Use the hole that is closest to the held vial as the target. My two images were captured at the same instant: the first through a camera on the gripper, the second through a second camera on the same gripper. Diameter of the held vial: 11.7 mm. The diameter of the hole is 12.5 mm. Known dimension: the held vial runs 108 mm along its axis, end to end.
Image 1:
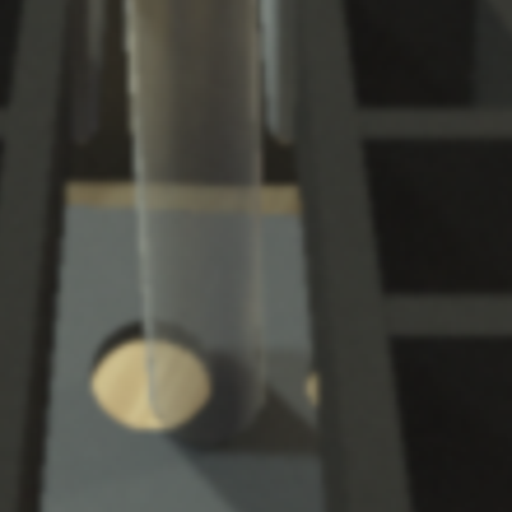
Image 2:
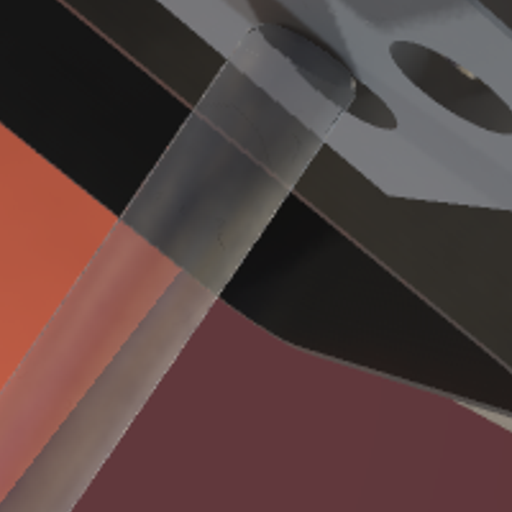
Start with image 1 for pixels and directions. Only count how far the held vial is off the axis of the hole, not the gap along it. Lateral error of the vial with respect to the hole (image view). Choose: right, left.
Right
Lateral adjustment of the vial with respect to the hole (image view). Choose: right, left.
Left
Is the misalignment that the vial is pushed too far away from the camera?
No
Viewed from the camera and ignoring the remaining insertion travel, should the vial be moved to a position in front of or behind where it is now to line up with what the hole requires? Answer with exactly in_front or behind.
behind
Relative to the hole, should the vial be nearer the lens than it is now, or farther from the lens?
Farther
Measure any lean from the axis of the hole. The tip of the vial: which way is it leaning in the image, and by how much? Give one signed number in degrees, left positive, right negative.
-4°
